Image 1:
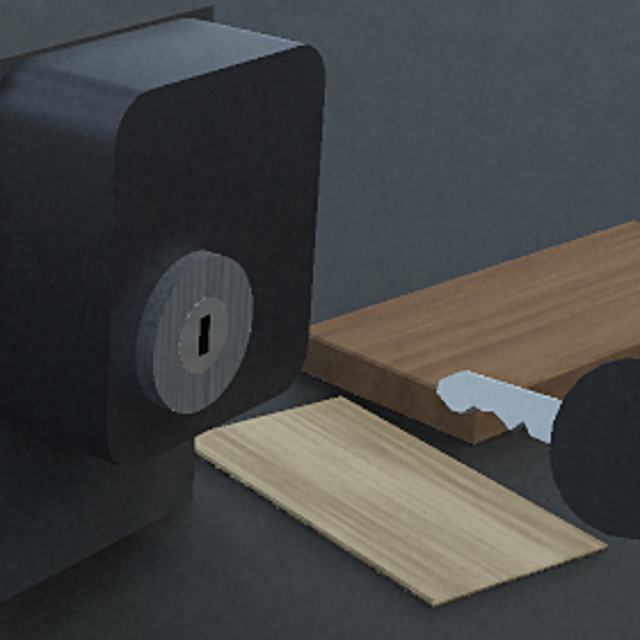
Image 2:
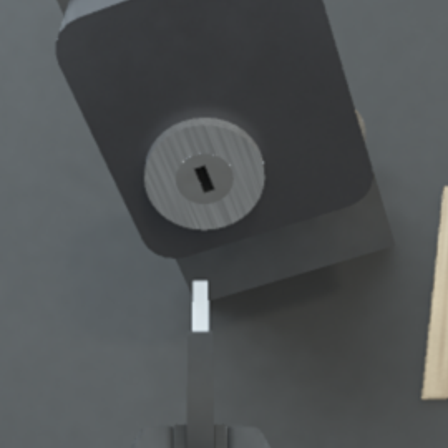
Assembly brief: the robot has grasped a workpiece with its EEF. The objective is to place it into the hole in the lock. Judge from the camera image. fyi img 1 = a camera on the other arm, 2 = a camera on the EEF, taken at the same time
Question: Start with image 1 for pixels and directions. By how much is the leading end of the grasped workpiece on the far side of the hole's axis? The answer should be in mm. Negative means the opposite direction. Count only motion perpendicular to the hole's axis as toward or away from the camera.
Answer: -2.0
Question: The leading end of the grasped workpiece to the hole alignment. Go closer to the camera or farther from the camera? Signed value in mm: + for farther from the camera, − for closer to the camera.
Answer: +2.0
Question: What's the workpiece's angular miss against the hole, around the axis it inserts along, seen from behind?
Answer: 20 degrees clockwise
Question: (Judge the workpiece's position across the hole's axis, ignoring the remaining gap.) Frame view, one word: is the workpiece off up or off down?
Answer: up
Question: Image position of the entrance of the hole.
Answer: (204,335)
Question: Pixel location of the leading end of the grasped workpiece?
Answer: (442,386)
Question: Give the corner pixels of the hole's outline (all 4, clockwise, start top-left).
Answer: (199,318), (210,313), (208,352), (198,356)
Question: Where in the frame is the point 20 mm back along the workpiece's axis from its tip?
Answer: (565,426)
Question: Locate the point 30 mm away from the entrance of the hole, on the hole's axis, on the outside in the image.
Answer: (367,388)
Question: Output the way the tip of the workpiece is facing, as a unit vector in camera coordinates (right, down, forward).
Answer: [-0.80, -0.28, 0.53]
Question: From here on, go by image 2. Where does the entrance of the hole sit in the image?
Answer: (204,179)
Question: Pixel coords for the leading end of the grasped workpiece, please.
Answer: (200,286)
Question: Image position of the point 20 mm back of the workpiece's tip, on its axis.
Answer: (200,366)
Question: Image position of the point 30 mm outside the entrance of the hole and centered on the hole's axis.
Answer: (207,261)
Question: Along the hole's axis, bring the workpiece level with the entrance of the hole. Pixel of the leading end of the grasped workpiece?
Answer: (197,163)
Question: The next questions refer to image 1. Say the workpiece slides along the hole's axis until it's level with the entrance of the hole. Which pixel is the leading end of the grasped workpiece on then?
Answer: (204,310)
